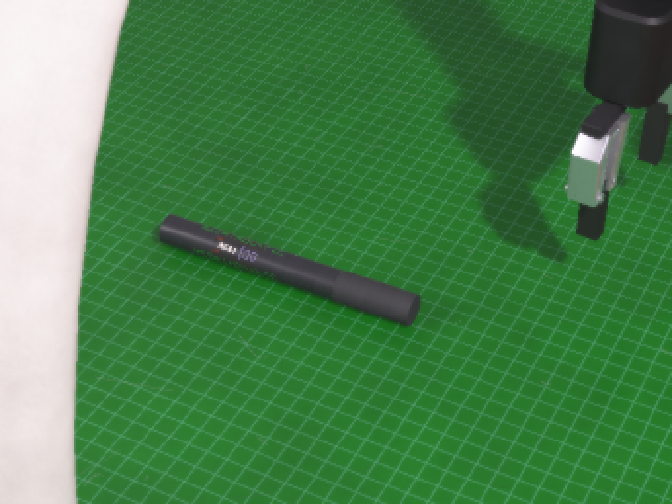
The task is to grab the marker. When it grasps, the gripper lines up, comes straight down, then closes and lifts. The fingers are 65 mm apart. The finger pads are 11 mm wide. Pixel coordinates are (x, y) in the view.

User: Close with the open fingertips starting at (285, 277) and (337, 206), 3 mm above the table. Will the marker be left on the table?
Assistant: Yes.
